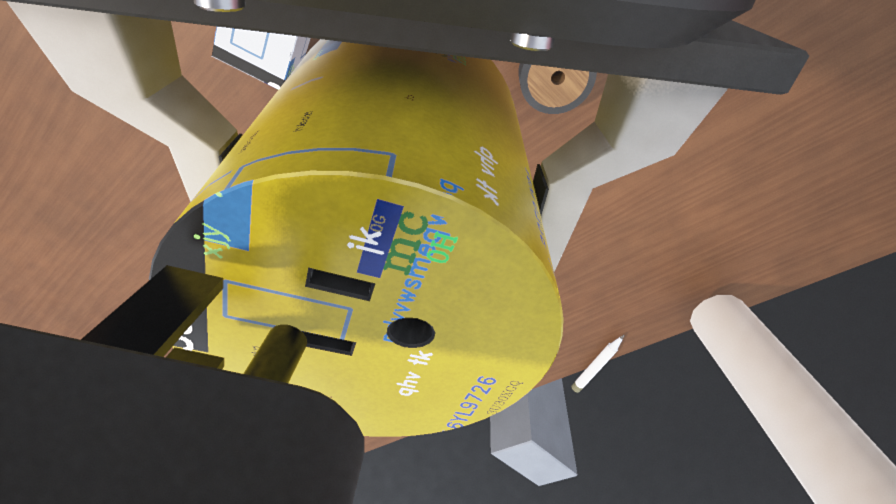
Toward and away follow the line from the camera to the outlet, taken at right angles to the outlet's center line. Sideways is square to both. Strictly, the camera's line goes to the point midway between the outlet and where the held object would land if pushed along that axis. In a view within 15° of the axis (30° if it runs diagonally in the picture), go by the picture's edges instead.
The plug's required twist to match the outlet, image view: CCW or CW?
CW
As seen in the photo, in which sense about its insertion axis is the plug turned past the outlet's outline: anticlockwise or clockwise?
anticlockwise
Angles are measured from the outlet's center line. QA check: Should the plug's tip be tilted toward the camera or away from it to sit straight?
The tip should be tilted 10° toward the camera.
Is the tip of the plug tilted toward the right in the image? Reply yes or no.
yes
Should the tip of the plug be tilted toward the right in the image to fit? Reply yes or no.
no
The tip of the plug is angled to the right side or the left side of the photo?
It is angled to the right side.
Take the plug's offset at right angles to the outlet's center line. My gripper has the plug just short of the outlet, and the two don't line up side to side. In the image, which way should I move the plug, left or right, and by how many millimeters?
Right, 15 mm
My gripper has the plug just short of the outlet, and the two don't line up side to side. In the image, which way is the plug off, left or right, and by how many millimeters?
Left, 15 mm
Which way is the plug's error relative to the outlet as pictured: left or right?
Left
